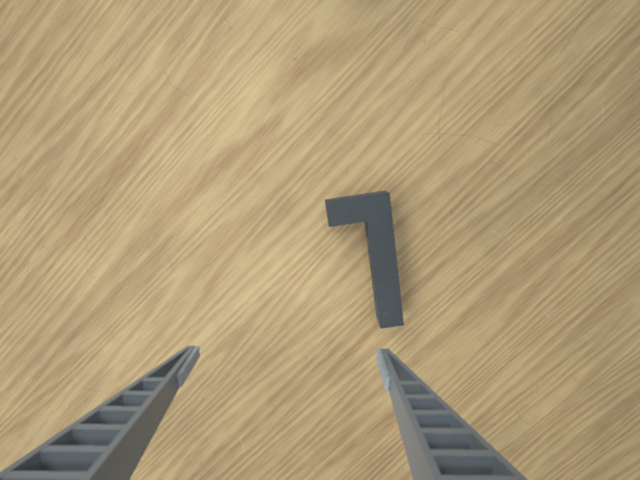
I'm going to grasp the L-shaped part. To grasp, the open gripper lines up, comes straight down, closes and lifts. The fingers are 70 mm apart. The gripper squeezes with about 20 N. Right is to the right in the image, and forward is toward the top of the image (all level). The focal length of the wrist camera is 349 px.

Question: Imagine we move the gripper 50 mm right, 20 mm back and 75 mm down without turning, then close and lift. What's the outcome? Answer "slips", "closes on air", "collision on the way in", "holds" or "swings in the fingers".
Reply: holds
